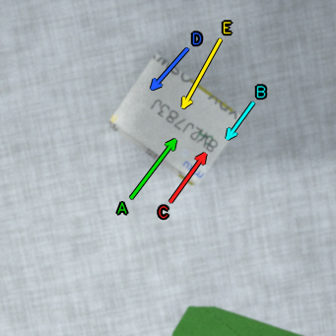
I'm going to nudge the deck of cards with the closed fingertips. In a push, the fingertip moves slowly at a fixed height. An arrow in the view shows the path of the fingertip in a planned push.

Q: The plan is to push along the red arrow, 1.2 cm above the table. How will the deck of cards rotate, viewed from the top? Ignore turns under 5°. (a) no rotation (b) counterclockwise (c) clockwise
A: b
